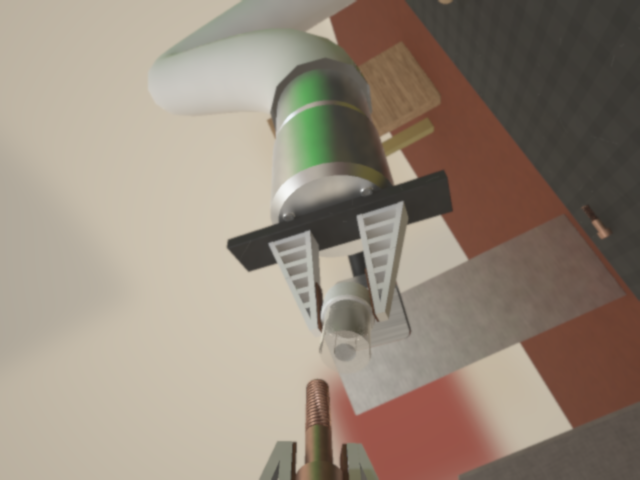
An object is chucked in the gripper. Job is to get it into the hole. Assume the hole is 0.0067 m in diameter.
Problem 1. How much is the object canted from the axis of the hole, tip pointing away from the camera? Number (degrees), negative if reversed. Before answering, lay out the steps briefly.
If it were straight, the object would be seen about 44° from end-on
It's seen about 43° from end-on
Its tail end leans 44 - 43 = 1° toward the camera, so its tip points away from the camera
Answer: 1
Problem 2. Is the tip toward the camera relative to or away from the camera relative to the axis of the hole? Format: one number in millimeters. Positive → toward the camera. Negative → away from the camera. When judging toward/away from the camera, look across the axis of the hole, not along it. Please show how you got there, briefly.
Tip at [317, 387], hole at [344, 352]
Gap along the axis ≈ 18.2 mm
Pushed straight in, it lands at [325, 342]
Its miss has a component of 6.8 px toward the camera
Scale that way ≈ 2.75 px/mm
Offset = 6.8 / 2.75 = 2.5 mm
Answer: 2.5
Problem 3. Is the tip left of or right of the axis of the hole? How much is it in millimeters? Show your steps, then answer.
Tip at [317, 387], hole at [344, 352]
Gap along the axis ≈ 18.2 mm
Pushed straight in, it lands at [325, 342]
Its miss has a component of 21.0 px left
Scale that way ≈ 3.35 px/mm
Offset = 21.0 / 3.35 = 6.3 mm
Answer: Left, 6.3 mm
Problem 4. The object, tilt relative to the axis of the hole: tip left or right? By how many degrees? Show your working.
Tip at [317, 387]
20 mm back along its center line: [319, 459]
If it were straight, that would be at [305, 459]
The difference has a component of 13.4 px right
At about 4.93 px/mm, that's 13.4 / 4.93 = 2.7 mm
Its tail end leans asin(2.7 / 20) = 8° that way, so its tip points left
Answer: Left, 8°
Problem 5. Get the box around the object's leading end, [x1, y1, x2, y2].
[306, 378, 328, 396]
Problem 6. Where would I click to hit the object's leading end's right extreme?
[328, 387]
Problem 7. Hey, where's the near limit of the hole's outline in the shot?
[346, 343]
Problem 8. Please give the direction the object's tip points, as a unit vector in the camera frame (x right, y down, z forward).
[-0.02, -0.36, 0.93]
